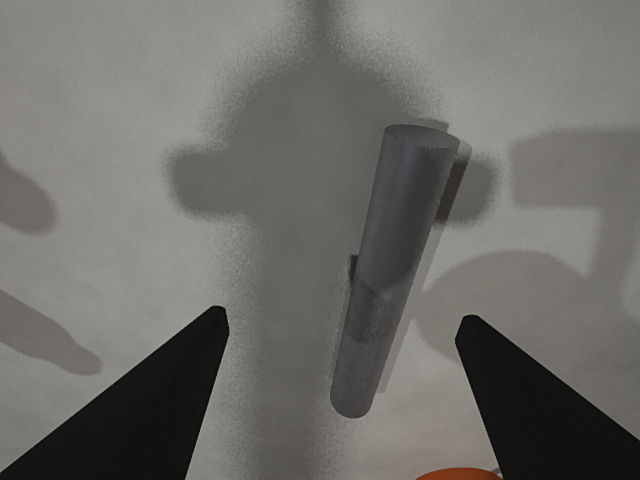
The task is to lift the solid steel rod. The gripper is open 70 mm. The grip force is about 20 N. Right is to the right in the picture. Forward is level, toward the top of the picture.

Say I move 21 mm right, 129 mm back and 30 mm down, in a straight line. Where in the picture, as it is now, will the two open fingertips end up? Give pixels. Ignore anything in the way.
(308, 435) and (428, 440)

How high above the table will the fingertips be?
43 mm

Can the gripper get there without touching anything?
Yes.

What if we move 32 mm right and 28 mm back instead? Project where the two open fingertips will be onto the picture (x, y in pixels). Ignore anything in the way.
(332, 377) and (534, 385)

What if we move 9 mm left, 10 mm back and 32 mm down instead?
(228, 277) and (403, 283)

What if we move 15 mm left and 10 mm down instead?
(190, 295) and (402, 303)

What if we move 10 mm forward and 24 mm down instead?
(240, 248) and (443, 255)

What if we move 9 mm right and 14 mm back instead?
(262, 349) and (478, 357)

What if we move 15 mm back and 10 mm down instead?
(241, 328) and (440, 335)
